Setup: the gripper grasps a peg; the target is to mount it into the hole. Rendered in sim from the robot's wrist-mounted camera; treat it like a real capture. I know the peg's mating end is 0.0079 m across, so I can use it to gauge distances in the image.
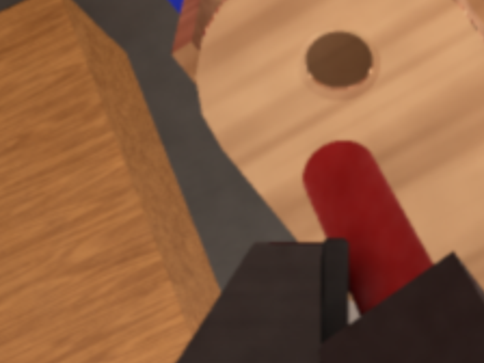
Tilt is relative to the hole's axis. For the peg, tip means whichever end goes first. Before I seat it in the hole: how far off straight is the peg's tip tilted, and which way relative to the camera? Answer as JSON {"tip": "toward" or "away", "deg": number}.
{"tip": "away", "deg": 6}
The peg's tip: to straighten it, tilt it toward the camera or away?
Toward, by 6°.
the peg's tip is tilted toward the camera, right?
no
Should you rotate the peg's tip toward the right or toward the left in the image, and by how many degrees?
Toward the right, 12°
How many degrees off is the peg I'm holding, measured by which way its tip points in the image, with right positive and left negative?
-12°
